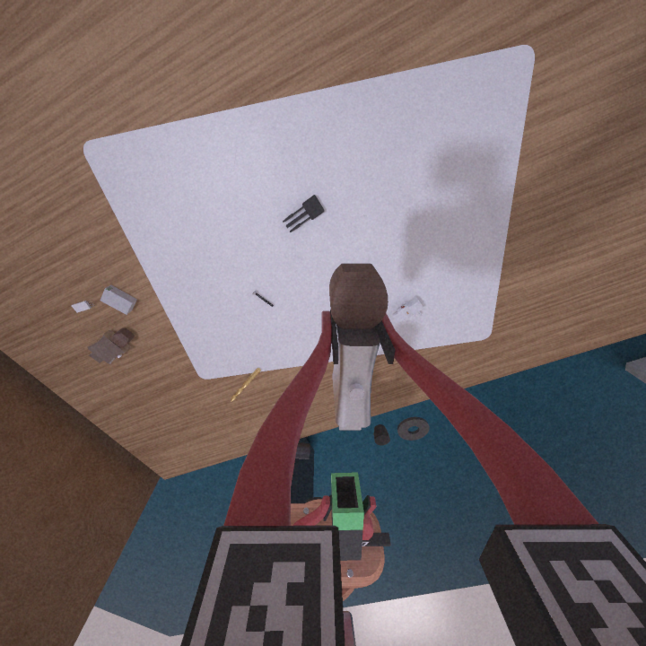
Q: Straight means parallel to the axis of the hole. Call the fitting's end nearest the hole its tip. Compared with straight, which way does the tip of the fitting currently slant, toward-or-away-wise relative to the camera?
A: Away from the camera

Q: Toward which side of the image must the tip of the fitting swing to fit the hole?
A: Right

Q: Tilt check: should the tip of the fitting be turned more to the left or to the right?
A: right

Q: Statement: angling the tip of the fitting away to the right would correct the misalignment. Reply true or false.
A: true
